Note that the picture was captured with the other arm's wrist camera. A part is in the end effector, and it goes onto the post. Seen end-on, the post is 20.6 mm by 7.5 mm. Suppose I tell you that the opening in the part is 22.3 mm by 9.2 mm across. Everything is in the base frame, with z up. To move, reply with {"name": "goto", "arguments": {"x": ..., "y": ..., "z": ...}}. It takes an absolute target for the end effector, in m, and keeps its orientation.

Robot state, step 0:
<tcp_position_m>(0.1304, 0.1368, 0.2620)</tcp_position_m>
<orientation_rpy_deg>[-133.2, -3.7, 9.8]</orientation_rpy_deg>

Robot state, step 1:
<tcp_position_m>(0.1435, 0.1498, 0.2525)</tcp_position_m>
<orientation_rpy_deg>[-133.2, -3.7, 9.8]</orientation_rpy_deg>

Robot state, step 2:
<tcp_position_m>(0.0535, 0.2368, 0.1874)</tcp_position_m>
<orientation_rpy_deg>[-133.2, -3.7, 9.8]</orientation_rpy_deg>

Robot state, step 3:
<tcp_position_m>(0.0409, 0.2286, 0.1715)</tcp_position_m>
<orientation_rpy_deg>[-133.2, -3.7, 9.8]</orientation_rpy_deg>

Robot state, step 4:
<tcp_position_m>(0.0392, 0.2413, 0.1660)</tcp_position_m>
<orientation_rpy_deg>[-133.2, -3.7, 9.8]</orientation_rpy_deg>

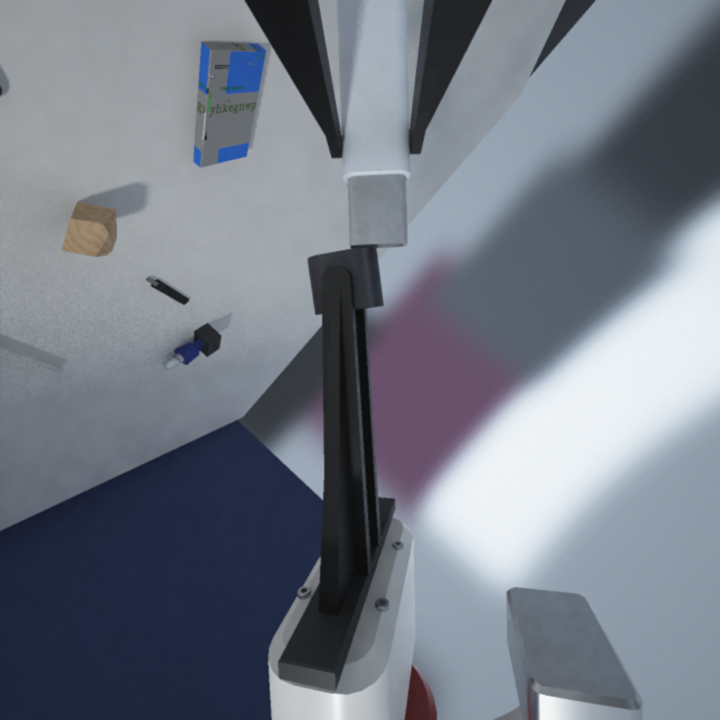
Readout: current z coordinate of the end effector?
0.1660 m
